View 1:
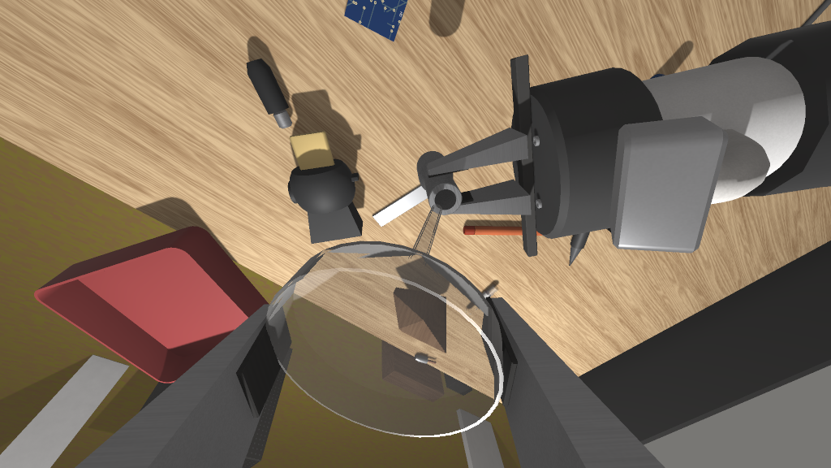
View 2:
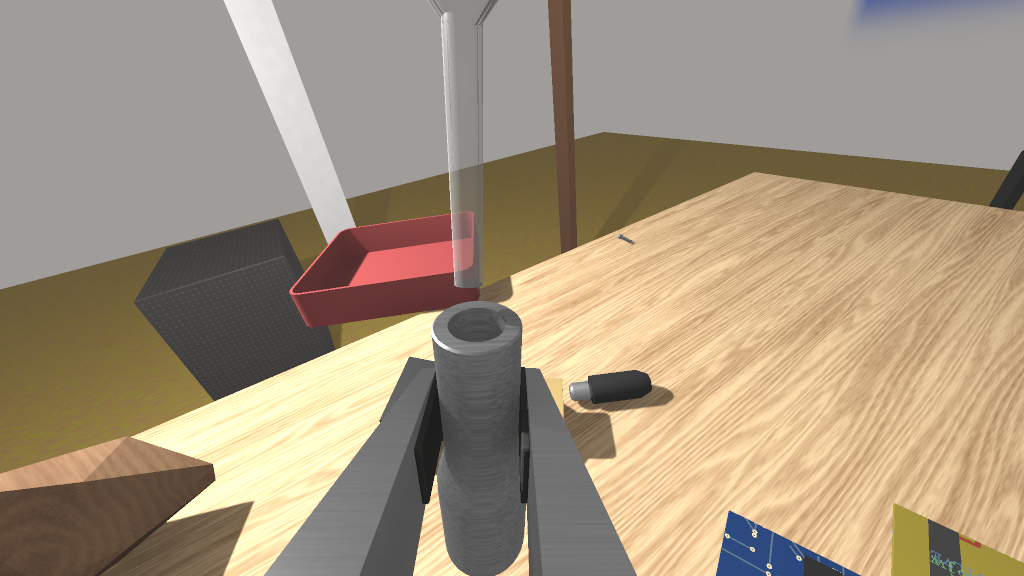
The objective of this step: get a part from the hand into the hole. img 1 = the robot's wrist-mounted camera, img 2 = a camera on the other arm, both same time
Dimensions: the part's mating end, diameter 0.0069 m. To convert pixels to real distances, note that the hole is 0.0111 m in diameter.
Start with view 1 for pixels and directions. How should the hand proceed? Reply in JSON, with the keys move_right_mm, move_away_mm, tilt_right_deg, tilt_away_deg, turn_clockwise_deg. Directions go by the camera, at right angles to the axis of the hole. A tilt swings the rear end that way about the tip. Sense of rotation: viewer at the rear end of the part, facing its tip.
{"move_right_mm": 5.6, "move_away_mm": -1.2, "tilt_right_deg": 15, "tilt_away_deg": 1, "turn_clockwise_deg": 0}
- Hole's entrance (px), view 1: (445, 199)
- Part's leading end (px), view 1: (436, 209)
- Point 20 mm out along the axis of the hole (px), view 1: (451, 214)
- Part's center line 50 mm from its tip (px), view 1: (414, 269)
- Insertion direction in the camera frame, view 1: [-0.05, -0.43, 0.90]
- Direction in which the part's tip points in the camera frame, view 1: [0.21, -0.48, 0.85]
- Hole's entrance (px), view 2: (477, 323)
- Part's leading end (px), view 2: (468, 284)
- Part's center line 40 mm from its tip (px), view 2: (462, 53)
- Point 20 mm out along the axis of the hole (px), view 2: (473, 223)
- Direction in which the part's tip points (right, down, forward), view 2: [-0.01, 0.97, 0.24]
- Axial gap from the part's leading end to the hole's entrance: 5 mm
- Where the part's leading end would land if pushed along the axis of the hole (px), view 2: (470, 308)
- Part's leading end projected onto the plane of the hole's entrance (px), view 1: (435, 205)
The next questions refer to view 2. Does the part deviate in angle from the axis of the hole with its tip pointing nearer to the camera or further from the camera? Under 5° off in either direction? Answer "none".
Nearer
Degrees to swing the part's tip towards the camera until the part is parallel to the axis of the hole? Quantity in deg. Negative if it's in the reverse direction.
-15
